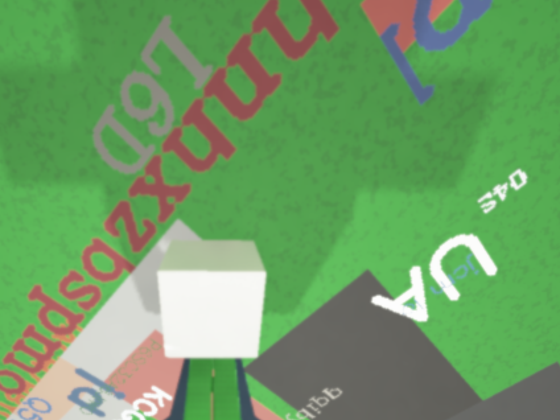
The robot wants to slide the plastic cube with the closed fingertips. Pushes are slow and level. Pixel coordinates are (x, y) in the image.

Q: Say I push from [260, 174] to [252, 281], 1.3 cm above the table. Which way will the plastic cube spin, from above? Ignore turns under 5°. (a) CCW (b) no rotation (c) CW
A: c
